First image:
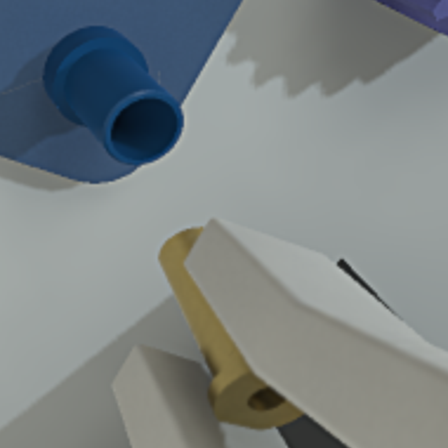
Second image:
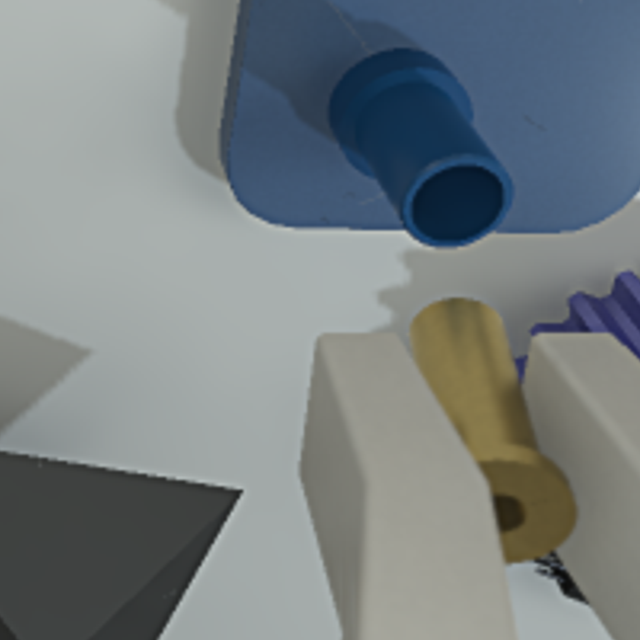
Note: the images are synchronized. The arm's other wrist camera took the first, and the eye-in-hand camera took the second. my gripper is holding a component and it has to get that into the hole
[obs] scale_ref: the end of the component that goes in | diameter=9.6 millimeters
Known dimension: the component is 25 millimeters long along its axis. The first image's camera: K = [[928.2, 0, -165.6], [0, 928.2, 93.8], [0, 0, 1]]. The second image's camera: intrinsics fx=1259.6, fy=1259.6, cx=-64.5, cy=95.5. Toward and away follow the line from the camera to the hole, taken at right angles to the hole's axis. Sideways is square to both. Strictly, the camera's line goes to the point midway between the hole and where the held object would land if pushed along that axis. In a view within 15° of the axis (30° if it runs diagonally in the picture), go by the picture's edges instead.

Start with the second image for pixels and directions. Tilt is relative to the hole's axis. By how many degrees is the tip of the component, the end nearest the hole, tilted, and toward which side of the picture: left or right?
10° to the right
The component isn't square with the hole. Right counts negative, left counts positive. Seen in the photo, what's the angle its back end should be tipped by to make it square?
-10°
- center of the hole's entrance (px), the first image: (144, 129)
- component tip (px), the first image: (192, 251)
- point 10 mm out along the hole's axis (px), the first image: (171, 158)
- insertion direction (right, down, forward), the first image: [-0.11, -0.41, 0.91]
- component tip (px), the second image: (456, 334)
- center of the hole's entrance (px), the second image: (457, 204)
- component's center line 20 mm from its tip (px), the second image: (488, 474)
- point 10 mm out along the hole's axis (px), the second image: (489, 252)
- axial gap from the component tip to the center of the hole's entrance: 22.7 mm
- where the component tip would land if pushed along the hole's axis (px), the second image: (388, 213)
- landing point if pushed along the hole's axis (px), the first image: (128, 174)
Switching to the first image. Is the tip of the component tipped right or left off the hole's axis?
right
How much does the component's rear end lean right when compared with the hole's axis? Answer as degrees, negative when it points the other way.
-10
